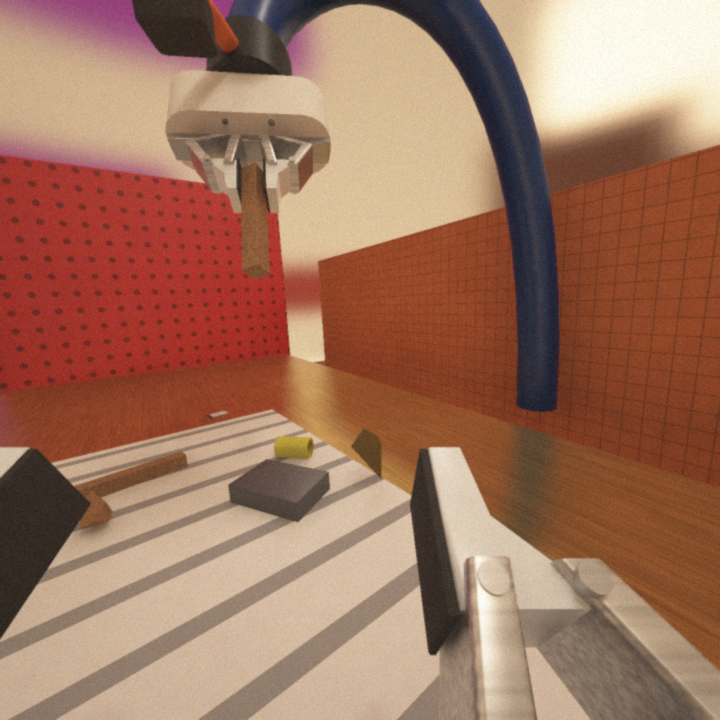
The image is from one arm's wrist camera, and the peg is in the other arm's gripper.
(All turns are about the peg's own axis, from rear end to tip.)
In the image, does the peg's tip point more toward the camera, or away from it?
toward
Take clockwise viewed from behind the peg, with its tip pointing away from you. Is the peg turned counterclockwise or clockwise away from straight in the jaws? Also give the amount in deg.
clockwise, 28°
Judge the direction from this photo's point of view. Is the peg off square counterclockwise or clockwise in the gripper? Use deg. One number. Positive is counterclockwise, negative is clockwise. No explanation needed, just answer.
28
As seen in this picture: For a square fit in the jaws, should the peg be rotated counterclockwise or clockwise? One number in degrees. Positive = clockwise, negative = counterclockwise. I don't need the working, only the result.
28
